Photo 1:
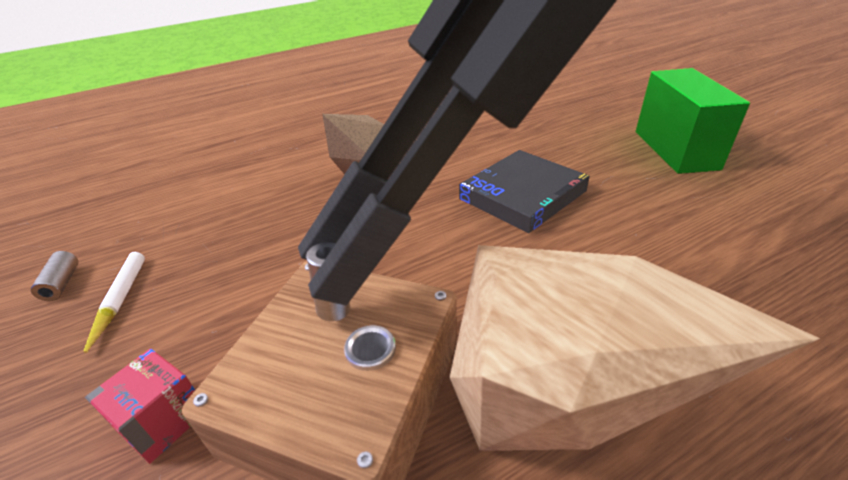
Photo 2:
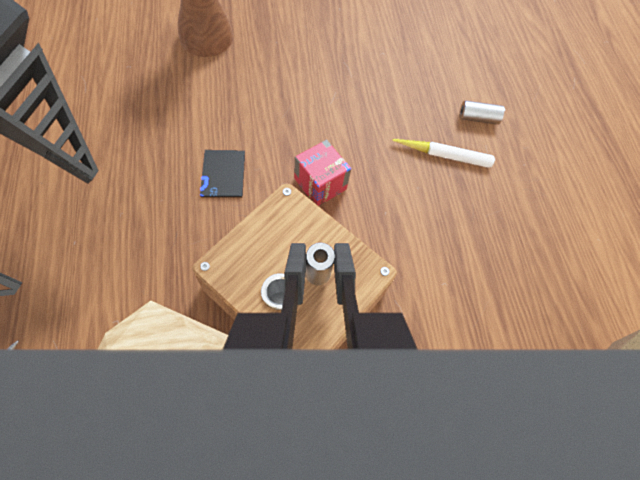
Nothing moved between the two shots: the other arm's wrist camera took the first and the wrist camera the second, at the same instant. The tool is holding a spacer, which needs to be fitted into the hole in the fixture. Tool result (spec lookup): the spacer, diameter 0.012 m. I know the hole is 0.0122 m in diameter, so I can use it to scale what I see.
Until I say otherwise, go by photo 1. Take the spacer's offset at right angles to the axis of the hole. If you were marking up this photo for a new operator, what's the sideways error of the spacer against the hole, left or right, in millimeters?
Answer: Left, 9.1 mm
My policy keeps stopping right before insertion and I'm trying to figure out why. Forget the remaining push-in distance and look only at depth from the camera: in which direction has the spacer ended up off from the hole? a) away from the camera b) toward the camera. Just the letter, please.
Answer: a
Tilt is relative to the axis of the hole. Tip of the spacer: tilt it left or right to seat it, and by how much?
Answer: Right by 5°
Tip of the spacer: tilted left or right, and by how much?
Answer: Left by 5°
